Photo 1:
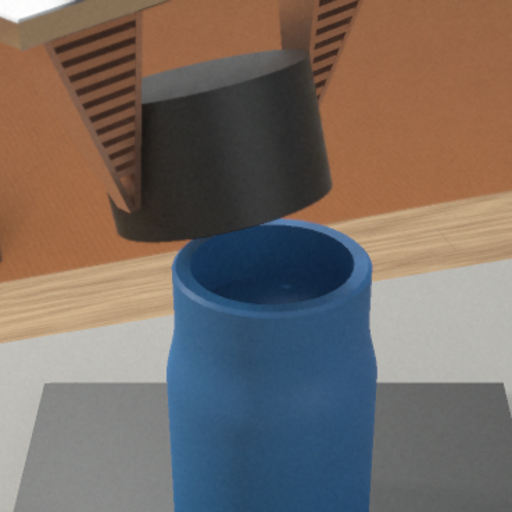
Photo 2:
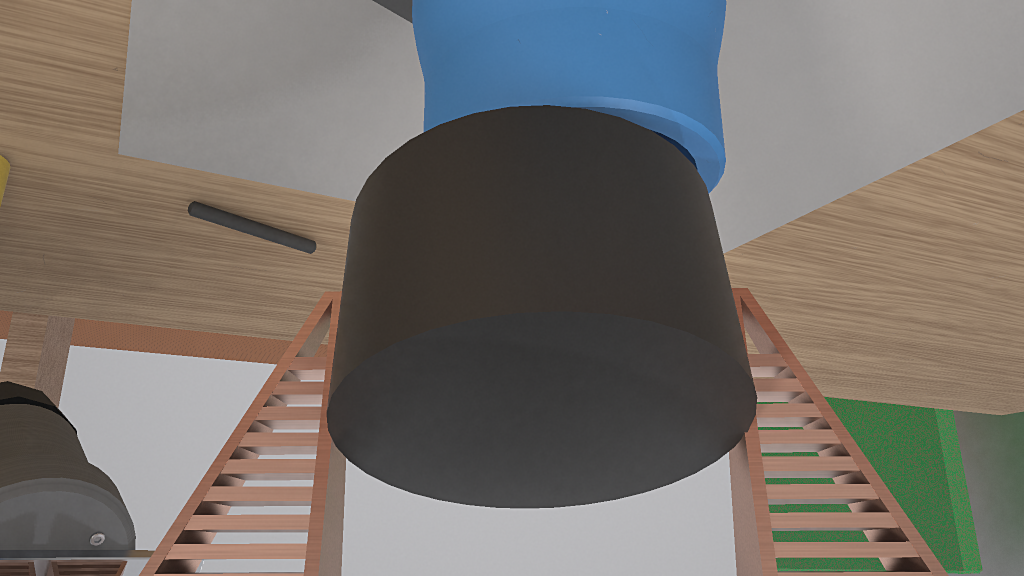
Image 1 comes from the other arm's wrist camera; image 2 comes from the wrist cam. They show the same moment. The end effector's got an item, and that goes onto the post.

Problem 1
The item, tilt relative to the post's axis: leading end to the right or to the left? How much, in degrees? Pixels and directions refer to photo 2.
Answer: Left, 2°
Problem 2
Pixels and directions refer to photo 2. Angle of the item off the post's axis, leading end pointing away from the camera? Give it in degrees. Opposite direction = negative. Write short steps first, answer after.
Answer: If it were straight, the item would be seen about 68° from end-on
It's seen about 50° from end-on
Its rear end leans 68 - 50 = 18° nearer to the camera, so its leading end points further from the camera
Answer: 18
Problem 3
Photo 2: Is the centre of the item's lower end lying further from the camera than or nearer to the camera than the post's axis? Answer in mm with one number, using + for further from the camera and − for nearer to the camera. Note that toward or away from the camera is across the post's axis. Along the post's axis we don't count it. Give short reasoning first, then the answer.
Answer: Photo 2: leading end at [531, 242], post at [572, 184]
Photo 1: leading end at [224, 207], post at [271, 262]
Let g be the gap along the axis, d the offset away from photo 2's camera, and s the offset to the right in photo 2
s ≈ -6.4 mm
In photo 2 it looks 8.1 mm out along the axis: 0.9 g + 0.44 d + 0.01 s = 8.1
In photo 1 it looks 12.8 mm out along the axis: 0.88 g - 0.32 d + 0.36 s = 12.8
Solving: g = 13.7 mm, d = -9.5 mm
Answer: -9.5
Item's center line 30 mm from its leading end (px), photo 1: [196, 78]
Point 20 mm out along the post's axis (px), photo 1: [271, 185]
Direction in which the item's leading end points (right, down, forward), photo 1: [0.21, 0.88, 0.43]
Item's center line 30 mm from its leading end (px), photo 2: [541, 429]
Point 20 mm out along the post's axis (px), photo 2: [575, 301]
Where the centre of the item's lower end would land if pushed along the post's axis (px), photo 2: [530, 158]
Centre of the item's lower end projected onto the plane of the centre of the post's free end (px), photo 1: [225, 260]
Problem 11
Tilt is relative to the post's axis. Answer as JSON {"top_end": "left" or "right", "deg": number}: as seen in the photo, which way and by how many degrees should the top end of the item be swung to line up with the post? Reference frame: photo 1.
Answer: {"top_end": "right", "deg": 11}
